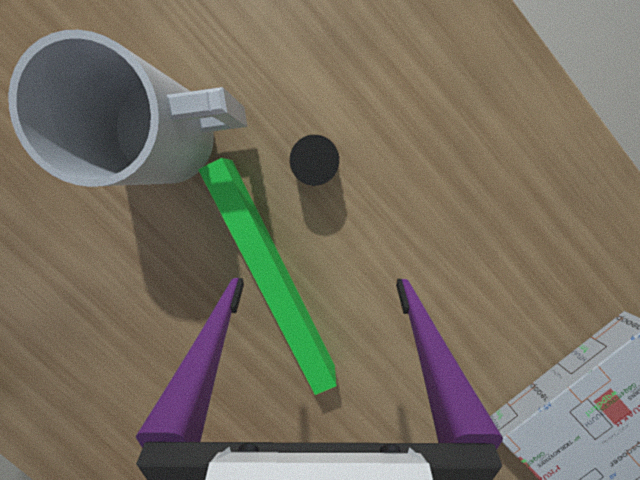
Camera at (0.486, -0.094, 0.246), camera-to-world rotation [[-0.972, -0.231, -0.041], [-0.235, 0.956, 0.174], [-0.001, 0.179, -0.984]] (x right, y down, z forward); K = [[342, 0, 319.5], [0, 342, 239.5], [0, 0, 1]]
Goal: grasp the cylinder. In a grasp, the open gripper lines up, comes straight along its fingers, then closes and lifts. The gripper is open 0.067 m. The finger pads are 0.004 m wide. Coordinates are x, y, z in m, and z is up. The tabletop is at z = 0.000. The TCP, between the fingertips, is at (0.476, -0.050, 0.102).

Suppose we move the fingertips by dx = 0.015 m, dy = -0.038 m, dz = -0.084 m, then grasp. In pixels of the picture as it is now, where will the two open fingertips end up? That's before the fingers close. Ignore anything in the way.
(261, 183) and (362, 184)

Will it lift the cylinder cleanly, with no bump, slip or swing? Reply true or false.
false
